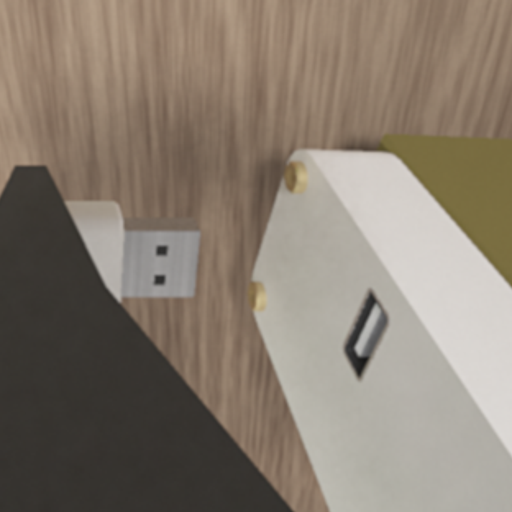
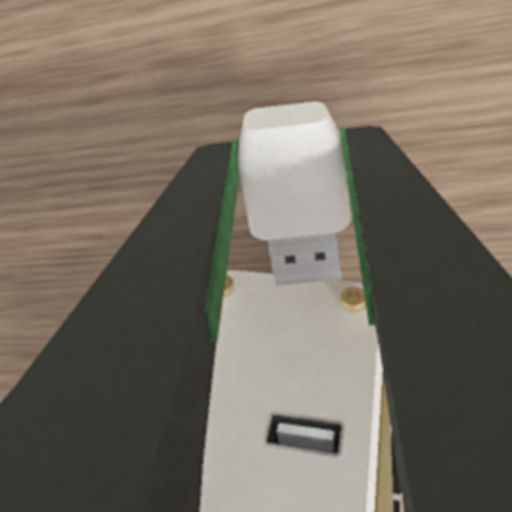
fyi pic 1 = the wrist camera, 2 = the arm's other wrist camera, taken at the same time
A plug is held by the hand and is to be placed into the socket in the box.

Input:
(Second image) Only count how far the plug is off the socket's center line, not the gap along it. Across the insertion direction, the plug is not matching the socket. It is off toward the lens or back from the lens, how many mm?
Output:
Back from the lens, 13.5 mm.

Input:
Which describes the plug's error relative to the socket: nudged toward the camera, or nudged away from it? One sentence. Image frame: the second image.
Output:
It's nudged away from the camera.

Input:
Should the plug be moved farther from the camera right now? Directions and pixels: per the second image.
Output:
No

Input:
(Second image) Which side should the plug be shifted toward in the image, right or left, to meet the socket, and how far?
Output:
Left, 3.6 mm

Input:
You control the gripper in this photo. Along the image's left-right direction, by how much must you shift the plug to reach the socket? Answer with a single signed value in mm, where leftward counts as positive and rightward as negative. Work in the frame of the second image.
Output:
+3.6 mm

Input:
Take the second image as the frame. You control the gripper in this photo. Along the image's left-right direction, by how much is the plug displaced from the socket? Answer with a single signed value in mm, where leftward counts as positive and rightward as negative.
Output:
-3.6 mm

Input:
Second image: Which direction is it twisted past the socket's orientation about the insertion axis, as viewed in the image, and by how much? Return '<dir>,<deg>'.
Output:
counterclockwise,11

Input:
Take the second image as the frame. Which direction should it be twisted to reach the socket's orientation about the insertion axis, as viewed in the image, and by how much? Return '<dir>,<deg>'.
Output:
clockwise,11

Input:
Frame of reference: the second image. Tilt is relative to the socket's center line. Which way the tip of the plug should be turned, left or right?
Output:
It should be turned to the left.

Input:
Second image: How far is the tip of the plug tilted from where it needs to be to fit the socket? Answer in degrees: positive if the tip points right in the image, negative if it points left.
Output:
+3°
